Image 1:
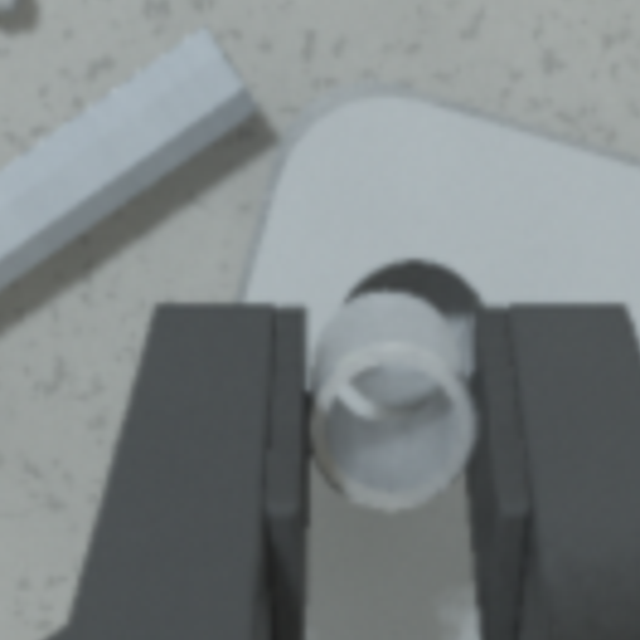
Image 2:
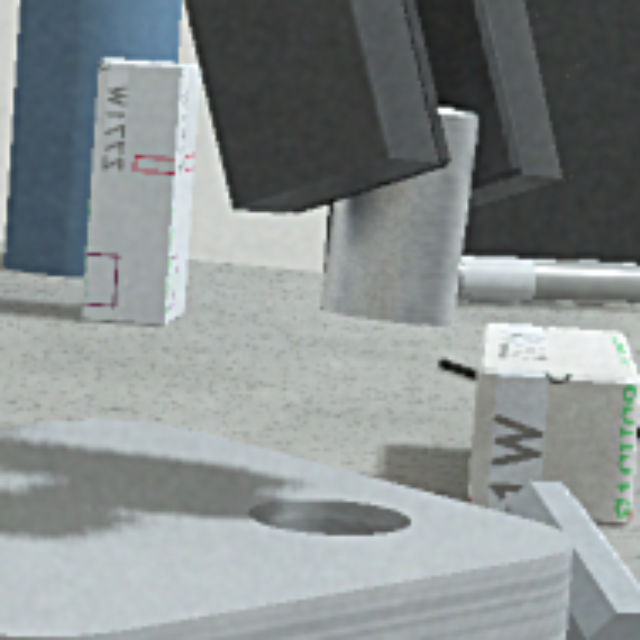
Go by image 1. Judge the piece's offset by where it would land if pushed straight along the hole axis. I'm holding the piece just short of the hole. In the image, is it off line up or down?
up
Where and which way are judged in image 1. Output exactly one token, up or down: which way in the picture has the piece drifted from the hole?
up
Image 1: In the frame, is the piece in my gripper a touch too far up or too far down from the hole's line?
up
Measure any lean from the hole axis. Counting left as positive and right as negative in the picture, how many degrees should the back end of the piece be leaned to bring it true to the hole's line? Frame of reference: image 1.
-4°
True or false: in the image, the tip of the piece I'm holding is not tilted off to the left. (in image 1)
True
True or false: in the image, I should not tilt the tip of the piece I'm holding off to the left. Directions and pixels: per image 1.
False
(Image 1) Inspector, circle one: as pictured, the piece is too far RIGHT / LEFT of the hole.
Left
